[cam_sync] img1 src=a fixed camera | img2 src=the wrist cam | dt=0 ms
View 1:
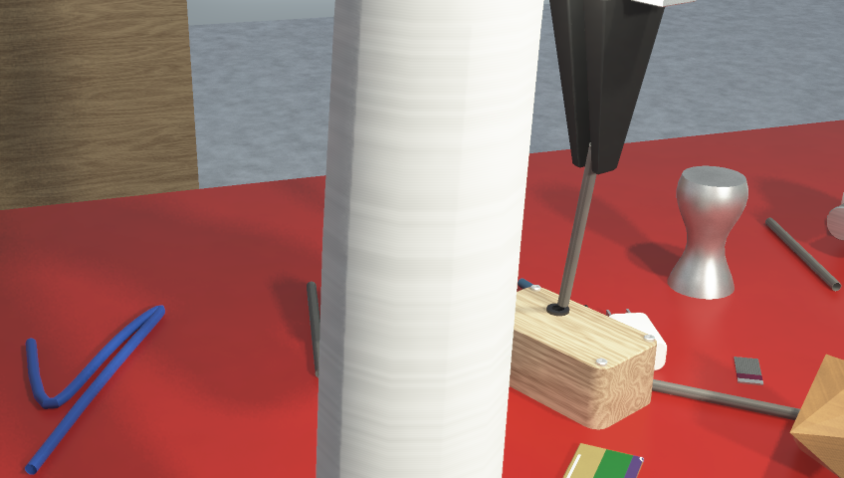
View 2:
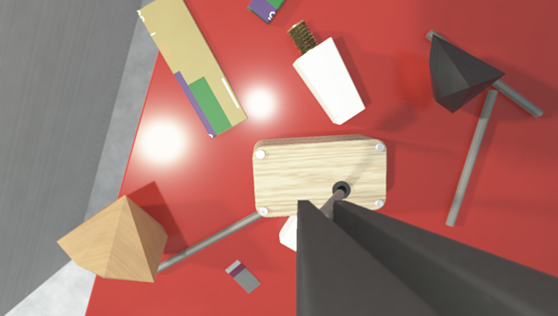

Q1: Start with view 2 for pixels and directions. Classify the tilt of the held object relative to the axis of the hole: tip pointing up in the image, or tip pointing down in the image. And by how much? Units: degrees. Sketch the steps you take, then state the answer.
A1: Tip at x=339, y=194
50 mm back along its center line: x=334, y=201
If it were straight, that would be at x=363, y=221
The difference has a component of 18.1 px up in the image
At about 1.78 px/mm, that's 18.1 / 1.78 = 10.2 mm
Its rear end leans asin(10.2 / 50) = 12° that way, so its tip points down in the image
=> down, 12 degrees
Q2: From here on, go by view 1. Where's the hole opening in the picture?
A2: x=558, y=308
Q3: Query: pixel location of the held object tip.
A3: x=563, y=303
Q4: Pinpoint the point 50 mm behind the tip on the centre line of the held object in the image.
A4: x=576, y=240
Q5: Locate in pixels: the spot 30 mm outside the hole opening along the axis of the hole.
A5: x=561, y=260
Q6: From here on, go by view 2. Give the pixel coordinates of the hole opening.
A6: x=341, y=190
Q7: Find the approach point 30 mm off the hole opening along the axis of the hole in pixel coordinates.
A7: x=354, y=204
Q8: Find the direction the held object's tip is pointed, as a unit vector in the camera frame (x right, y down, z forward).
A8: [0.25, 0.03, 0.97]
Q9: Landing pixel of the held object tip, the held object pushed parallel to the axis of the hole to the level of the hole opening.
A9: x=338, y=192
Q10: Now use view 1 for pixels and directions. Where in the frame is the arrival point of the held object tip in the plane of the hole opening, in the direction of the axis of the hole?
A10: x=562, y=308
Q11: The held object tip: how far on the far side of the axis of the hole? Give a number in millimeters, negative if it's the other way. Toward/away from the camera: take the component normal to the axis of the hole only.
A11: -0.3
